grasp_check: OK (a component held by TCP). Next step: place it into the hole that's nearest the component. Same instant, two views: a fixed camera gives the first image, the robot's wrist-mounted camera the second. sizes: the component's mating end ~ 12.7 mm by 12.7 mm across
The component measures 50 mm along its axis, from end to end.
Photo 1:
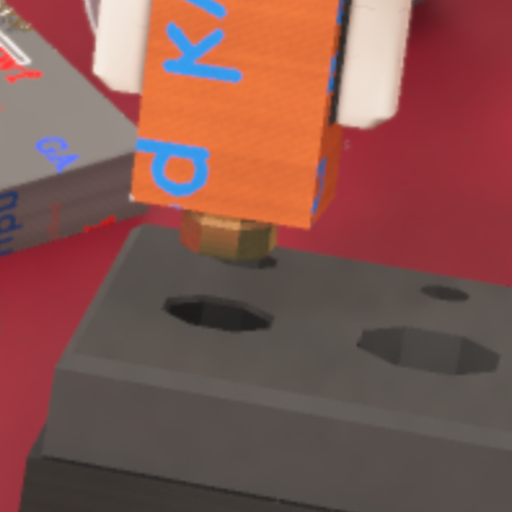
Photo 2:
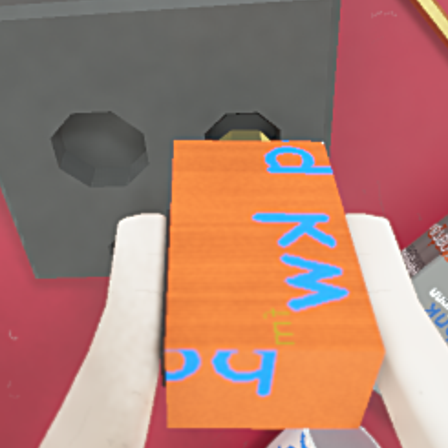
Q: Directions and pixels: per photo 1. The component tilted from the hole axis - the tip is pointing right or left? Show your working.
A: Tip at (227, 246)
30 mm back along its center line: (252, 38)
If it were straight, that would be at (262, 38)
The difference has a component of 9.8 px left
At about 7.29 px/mm, that's 9.8 / 7.29 = 1.3 mm
Its rear end leans asin(1.3 / 30) = 2° that way, so its tip points right
Final answer: Right
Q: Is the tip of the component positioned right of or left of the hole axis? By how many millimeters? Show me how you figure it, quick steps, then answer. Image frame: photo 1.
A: Tip at (227, 246), hole at (218, 313)
Gap along the axis ≈ 11.5 mm
Pushed straight in, it lands at (214, 323)
Its miss has a component of 2.4 px left
Scale that way ≈ 7.06 px/mm
Offset = 2.4 / 7.06 = 0.3 mm
Final answer: Left, 0.3 mm
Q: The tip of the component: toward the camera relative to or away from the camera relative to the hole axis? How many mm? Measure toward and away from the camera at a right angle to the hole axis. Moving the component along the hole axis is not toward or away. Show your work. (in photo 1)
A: Photo 1: tip at (227, 246), hole at (218, 313)
Photo 2: tip at (242, 157), hole at (242, 144)
Let g be the gap along the axis, d the offset away from photo 1's camera, and s the offset to the right in photo 1
s ≈ -0.3 mm
In photo 1 it looks 9.5 mm out along the axis: 0.96 g + 0.29 d = 9.5
In photo 2 it looks 2.4 mm out along the axis: 0.59 g + 0.8 d + 0.07 s = 2.4
Solving: g = 11.6 mm, d = -5.5 mm
Final answer: Toward, 5.5 mm
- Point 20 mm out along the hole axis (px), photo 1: (241, 178)
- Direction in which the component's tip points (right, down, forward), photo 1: [-0.06, 0.91, 0.41]
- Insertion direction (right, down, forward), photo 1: [-0.11, 0.91, 0.39]
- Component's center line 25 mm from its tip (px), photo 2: (253, 250)
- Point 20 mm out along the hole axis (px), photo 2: (245, 209)
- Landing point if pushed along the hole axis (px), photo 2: (241, 122)
